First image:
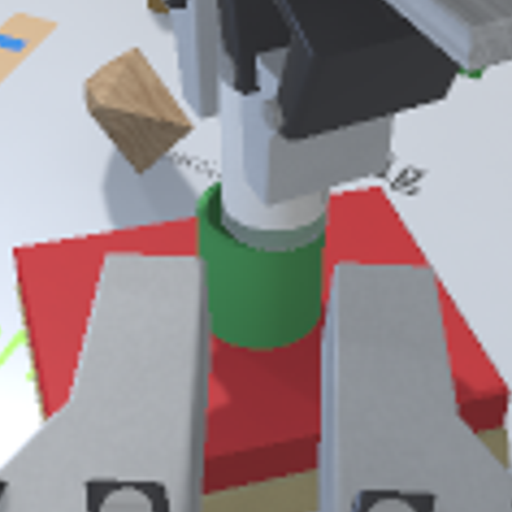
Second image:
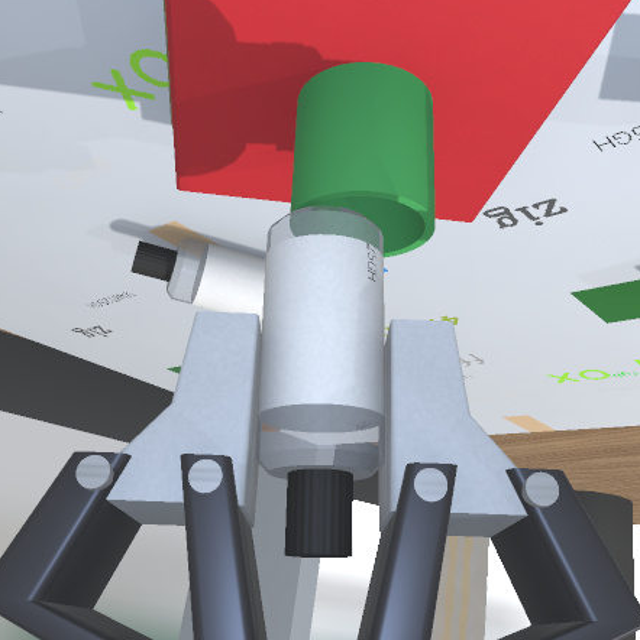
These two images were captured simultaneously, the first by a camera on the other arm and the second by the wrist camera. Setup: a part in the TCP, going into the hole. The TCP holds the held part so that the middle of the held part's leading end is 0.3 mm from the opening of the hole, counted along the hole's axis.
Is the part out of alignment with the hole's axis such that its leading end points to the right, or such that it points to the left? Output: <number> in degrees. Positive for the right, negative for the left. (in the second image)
-1.2

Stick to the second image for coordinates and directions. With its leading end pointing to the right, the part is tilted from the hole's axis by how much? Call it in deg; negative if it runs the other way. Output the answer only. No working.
-1.2

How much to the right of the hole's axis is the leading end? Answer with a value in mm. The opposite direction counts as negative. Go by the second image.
-7

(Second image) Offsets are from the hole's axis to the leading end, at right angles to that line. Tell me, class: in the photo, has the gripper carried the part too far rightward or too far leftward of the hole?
It has carried it too far leftward.

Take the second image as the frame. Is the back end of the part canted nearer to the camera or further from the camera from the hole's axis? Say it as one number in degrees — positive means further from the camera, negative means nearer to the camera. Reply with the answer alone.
+0.1

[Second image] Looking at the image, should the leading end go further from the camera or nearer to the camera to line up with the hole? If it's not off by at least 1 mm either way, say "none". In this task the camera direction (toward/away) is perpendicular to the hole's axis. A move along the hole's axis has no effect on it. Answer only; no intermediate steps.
none
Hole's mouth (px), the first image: [261, 209]
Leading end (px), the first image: [275, 225]
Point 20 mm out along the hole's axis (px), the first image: [261, 123]
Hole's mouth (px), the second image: [362, 227]
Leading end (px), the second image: [325, 228]
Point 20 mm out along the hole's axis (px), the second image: [359, 334]
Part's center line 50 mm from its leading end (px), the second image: [319, 522]
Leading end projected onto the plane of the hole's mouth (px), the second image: [325, 226]
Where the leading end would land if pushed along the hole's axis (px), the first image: [275, 227]
